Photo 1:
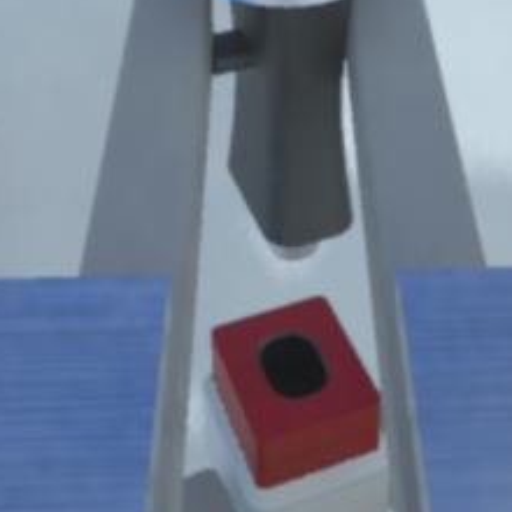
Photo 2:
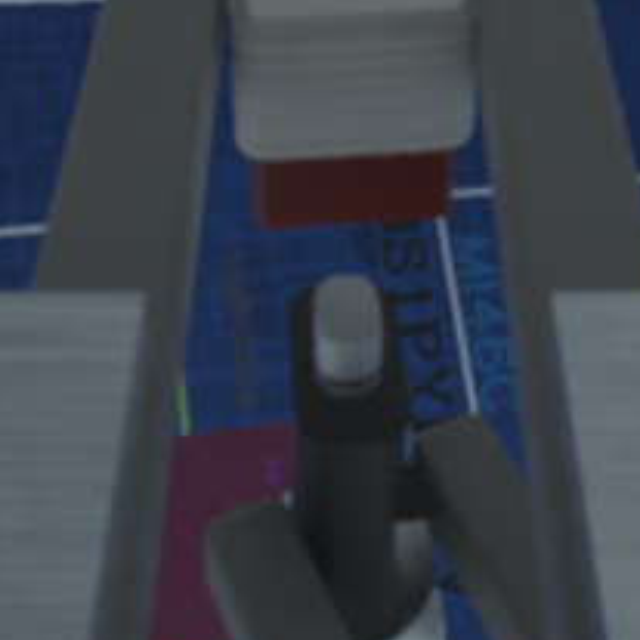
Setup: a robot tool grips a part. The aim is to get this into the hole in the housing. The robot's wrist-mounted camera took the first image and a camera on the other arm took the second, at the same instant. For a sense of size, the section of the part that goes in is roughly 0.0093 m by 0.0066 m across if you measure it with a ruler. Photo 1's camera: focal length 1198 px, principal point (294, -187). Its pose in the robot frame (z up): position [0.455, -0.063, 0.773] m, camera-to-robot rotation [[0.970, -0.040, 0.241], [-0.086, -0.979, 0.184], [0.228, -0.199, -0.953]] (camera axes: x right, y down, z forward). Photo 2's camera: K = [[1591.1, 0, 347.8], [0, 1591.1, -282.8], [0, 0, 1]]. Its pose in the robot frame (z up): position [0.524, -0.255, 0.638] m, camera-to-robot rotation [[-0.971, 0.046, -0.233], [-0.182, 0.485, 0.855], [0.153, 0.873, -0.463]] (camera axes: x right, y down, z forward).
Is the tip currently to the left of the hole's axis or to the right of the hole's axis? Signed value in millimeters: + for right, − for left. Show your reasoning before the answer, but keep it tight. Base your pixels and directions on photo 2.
Tip at (347, 309), hole at (344, 142)
Gap along the axis ≈ 22.3 mm
Pushed straight in, it lands at (349, 145)
Its miss has a component of 5.6 px right
Scale that way ≈ 10.55 px/mm
Offset = 5.6 / 10.55 = 0.5 mm
Final answer: 0.5

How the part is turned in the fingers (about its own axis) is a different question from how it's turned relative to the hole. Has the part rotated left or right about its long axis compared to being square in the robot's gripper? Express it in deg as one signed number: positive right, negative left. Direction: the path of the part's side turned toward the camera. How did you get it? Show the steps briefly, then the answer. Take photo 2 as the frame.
Across its tip, its midline runs from (316, 311) to (378, 307)
Square in the fingers, that would run from (319, 319) to (375, 298)
So it's rolled about 20° left
Final answer: -20

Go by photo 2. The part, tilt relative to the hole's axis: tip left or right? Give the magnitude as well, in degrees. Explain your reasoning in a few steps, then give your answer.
Tip at (347, 309)
50 mm back along its center line: (342, 609)
If it were straight, that would be at (343, 608)
The difference has a component of 0.7 px left
At about 8.58 px/mm, that's 0.7 / 8.58 = 0.1 mm
Its tail end leans asin(0.1 / 50) = 0° that way
Final answer: 0°
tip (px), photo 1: (289, 236)
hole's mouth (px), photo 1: (293, 363)
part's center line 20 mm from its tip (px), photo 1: (287, 106)
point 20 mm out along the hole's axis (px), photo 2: (342, 290)
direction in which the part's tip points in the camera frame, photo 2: [0.01, -0.88, -0.48]
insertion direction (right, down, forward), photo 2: [0.01, -0.88, -0.48]
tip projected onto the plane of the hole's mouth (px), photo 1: (290, 366)
